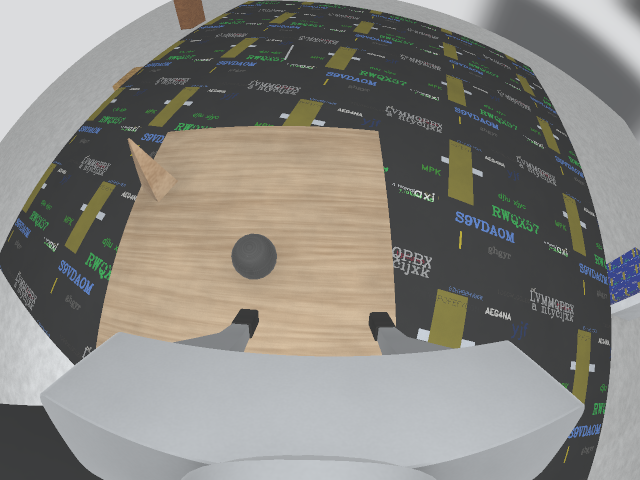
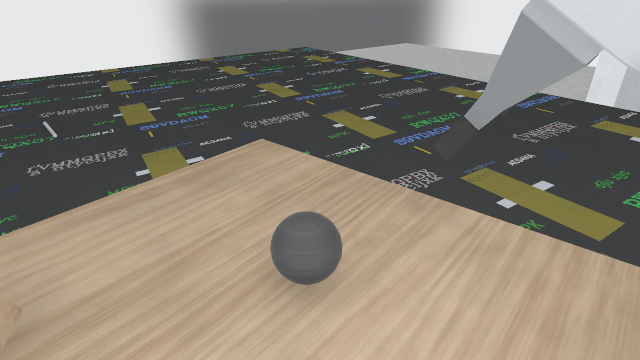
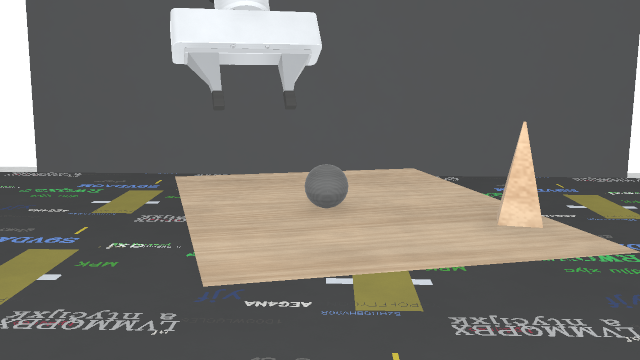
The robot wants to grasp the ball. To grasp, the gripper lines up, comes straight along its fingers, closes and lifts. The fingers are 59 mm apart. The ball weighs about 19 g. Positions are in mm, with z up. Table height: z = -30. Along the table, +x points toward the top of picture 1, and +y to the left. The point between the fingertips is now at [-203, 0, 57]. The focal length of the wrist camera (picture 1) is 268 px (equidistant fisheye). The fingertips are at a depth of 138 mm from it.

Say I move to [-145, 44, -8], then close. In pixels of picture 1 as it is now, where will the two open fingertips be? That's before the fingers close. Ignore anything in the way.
[228, 258] and [296, 260]

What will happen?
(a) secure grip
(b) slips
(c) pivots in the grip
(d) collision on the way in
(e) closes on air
a

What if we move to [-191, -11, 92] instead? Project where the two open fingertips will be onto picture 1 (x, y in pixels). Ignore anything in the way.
[269, 274] and [405, 276]

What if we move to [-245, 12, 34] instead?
[243, 387] and [342, 392]

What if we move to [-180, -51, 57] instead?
[351, 276] and [445, 275]

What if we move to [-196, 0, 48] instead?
[262, 307] and [365, 309]
